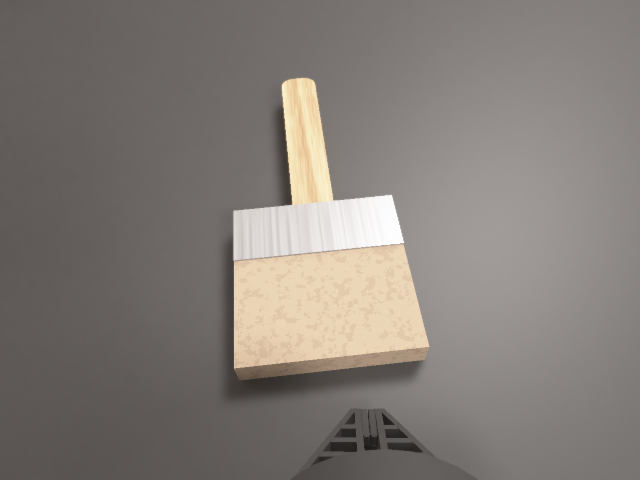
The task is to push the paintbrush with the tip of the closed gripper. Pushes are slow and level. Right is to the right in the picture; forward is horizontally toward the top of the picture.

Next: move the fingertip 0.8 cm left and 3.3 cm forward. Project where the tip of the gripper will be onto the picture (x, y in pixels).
[341, 325]

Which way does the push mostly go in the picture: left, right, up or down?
up

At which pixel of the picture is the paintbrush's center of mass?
[316, 230]

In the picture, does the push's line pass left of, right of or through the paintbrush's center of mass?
Through it

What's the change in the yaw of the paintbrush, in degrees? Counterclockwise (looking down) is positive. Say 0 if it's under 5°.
0
